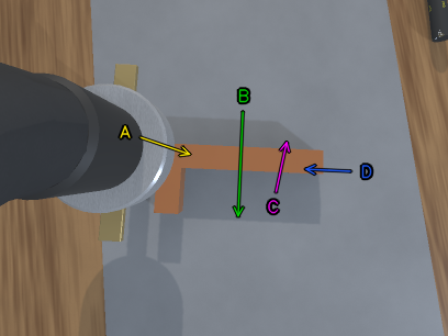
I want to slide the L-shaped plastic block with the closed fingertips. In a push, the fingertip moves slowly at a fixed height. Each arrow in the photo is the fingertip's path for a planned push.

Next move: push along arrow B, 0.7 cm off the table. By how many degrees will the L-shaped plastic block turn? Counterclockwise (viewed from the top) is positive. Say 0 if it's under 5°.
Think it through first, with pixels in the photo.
The push goes from (242, 111) to (238, 215).
In the photo, it goes mostly down.
The center of mass is at (225, 165).
The push's line passes right of the center of mass.
Pushing down, right of the center of mass, turns it clockwise.
Answer: -50
